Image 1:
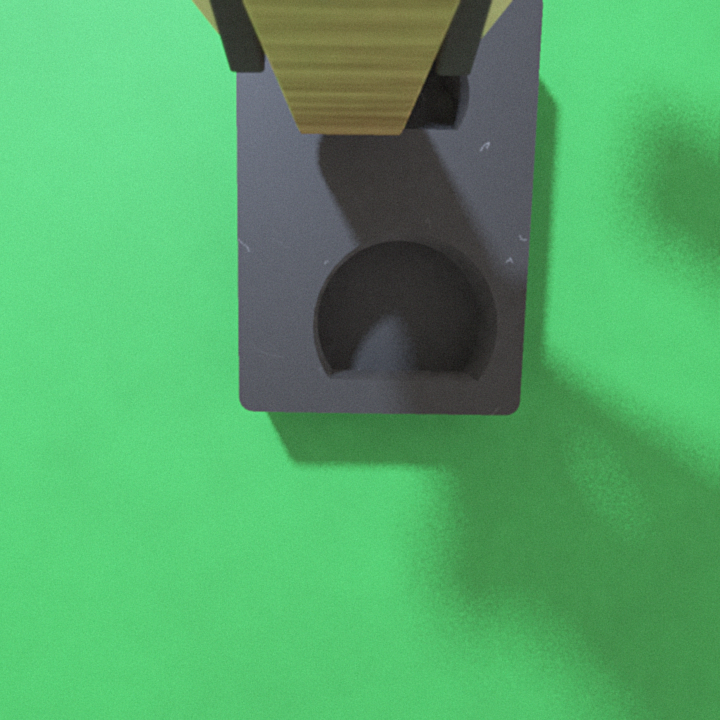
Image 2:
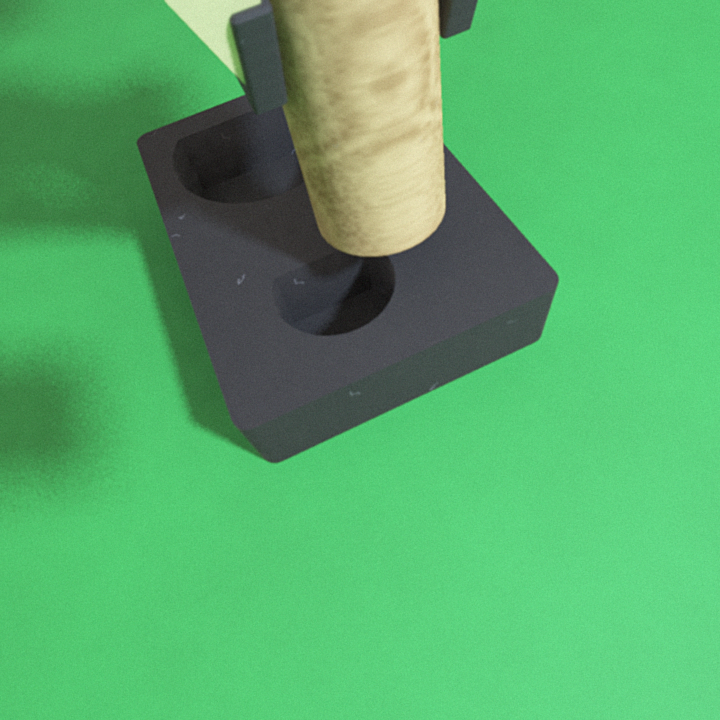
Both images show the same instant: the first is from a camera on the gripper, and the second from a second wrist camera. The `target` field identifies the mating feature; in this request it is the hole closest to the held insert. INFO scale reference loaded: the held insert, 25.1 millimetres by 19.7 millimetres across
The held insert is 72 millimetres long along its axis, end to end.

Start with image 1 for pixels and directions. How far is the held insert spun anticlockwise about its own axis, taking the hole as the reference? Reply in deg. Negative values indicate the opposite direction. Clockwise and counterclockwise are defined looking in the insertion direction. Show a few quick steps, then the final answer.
Across its tip, its midline runs from (289,96) to (410,98)
Matched to the hole, that would run from (289,95) to (410,99)
So it's rolled about 1° anticlockwise
Final answer: 1
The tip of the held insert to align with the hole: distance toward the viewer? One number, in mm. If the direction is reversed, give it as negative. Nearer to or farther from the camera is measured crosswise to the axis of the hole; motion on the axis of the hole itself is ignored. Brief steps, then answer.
Image 1: tip at (350,97), hole at (412,94)
Image 2: tip at (380,209), hole at (333,282)
Let g be the gap along the axis, d the offset away from image 1's camera, and s the offset to the right in image 1
s ≈ -13.0 mm
In image 1 it looks -4.2 mm out along the axis: 0.36 g + 0.92 d + 0.13 s = -4.2
In image 2 it looks 11.2 mm out along the axis: 0.64 g - 0.77 d - 0.03 s = 11.2
Solving: g = 9.3 mm, d = -6.3 mm
Final answer: -6.3
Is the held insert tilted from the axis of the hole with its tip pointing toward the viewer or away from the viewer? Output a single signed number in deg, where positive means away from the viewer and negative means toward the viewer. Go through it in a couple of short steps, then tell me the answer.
Tip at (350,97)
30 mm back along its center line: (350,39)
If it were straight, that would be at (350,20)
The difference has a component of 18.0 px toward the viewer
At about 7.16 px/mm, that's 18.0 / 7.16 = 2.5 mm
Its top leans asin(2.5 / 30) = 5° that way, so its tip points away from the viewer
Final answer: 5
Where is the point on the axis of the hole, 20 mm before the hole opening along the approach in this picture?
(425,52)
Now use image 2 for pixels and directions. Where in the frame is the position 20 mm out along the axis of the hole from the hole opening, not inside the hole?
(312,210)
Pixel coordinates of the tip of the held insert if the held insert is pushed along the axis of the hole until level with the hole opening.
(384,242)
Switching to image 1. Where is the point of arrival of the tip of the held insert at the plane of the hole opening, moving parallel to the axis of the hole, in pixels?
(350,113)
